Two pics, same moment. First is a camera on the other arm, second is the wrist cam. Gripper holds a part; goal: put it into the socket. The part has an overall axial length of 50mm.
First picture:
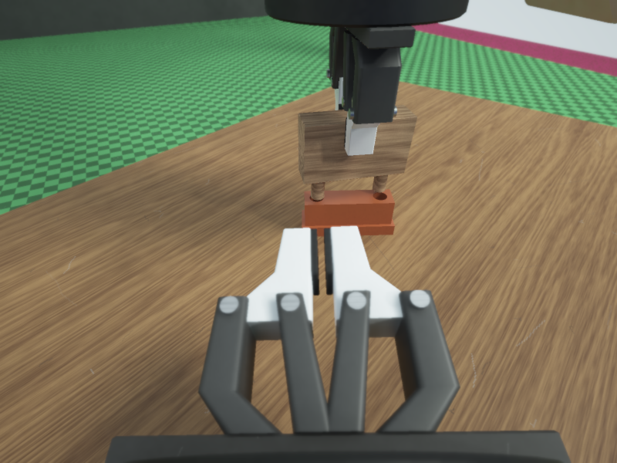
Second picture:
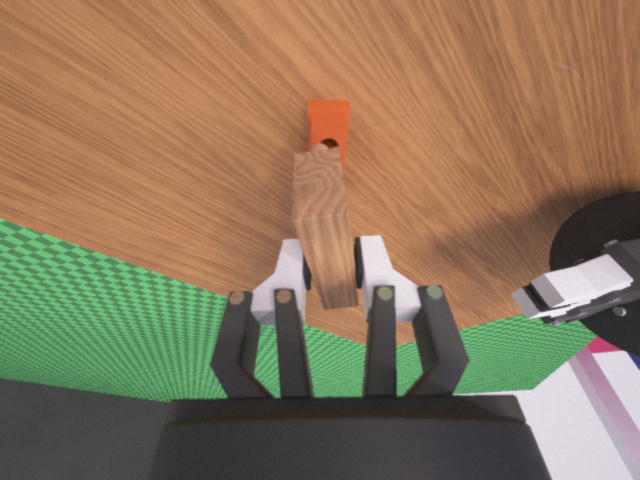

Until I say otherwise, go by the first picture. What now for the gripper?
Twist the part 11° clockwise, as seen from its back end. Then slide it straight in.
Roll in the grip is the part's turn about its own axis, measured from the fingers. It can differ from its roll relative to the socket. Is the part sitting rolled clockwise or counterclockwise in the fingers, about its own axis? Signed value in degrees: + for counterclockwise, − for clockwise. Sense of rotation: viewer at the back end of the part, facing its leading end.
6
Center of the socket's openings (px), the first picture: (348,196)
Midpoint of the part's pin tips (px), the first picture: (348,193)
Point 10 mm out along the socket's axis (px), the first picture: (349,183)
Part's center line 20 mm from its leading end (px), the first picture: (351,164)
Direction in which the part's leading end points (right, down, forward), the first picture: [-0.01, 0.75, 0.67]
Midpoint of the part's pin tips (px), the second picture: (326,187)
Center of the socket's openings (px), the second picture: (326,183)
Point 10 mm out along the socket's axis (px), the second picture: (326,197)
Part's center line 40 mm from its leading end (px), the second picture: (331,252)
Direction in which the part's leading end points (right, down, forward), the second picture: [-0.04, -0.77, 0.64]
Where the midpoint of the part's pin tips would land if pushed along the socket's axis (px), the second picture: (326,183)
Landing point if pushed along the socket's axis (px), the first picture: (348,196)
